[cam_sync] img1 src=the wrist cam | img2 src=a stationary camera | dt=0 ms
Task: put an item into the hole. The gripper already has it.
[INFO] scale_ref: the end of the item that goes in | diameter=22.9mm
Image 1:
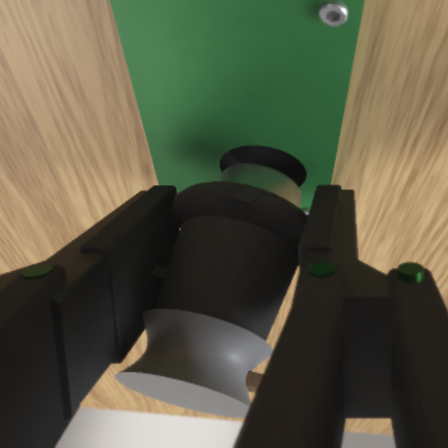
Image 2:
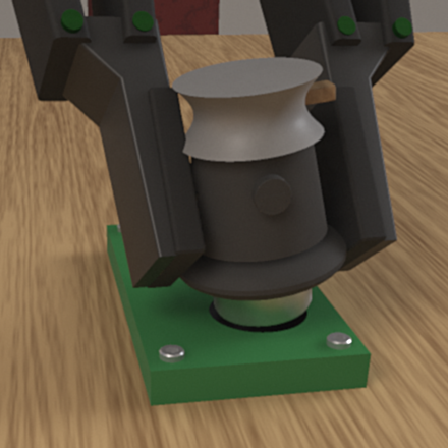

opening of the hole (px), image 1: [263, 170]
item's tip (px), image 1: [262, 186]
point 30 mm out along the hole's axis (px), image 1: [240, 278]
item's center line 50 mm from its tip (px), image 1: [190, 385]
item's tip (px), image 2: [262, 303]
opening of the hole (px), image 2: [257, 310]
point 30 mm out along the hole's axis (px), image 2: [265, 188]
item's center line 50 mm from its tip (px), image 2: [247, 87]
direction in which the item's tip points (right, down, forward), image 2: [0.12, 0.84, 0.52]
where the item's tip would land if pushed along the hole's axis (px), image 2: [262, 315]
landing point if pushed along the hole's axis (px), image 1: [264, 176]
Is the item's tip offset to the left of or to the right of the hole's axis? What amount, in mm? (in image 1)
right, 1 mm
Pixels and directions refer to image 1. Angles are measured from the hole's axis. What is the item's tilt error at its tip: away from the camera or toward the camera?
The tip is off by 2° toward the camera.
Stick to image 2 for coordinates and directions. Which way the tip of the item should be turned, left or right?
It should be turned to the left.
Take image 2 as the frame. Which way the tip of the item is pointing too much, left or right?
It points too much to the right.
